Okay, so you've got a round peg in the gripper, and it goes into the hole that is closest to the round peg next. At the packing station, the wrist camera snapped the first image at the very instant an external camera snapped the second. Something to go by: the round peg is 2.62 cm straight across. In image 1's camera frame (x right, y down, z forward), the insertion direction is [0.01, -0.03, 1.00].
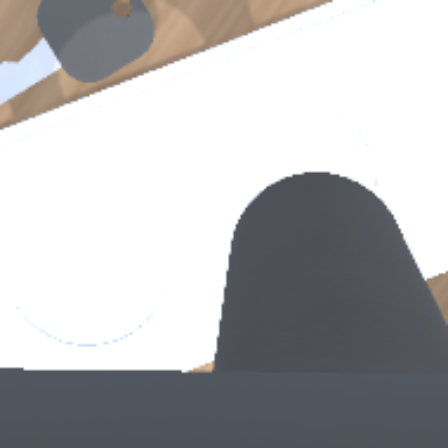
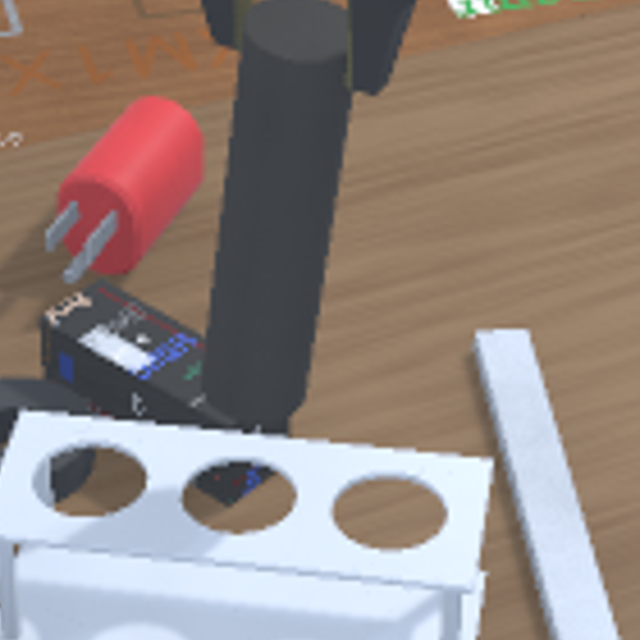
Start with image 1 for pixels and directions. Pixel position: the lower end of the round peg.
[317, 257]

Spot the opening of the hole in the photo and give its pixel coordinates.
[292, 184]

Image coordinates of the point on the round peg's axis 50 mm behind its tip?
[331, 348]

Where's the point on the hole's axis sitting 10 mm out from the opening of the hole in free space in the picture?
[300, 192]

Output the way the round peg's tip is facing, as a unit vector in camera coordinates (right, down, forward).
[0.12, -0.05, 0.99]

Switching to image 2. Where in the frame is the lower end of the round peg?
[253, 386]

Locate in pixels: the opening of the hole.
[238, 494]

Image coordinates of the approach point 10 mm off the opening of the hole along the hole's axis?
[238, 464]

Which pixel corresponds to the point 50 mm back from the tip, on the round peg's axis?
[275, 227]

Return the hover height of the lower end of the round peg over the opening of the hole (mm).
30 mm

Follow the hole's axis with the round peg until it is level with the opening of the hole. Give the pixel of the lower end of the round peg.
[253, 478]

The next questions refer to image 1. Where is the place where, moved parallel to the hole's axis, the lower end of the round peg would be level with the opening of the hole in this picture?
[291, 225]

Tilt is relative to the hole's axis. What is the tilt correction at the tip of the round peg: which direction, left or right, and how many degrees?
Left, 6°

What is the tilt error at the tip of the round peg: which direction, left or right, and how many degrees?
Right, 6°

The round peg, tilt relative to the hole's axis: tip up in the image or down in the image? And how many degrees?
up, 1°

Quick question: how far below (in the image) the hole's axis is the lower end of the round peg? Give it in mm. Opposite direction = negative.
7

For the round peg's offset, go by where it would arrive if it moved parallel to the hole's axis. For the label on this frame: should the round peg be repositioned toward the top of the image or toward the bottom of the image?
Top

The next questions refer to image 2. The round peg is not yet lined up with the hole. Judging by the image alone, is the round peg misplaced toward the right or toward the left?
Toward the right

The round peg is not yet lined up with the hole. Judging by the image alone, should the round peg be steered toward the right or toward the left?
Toward the left
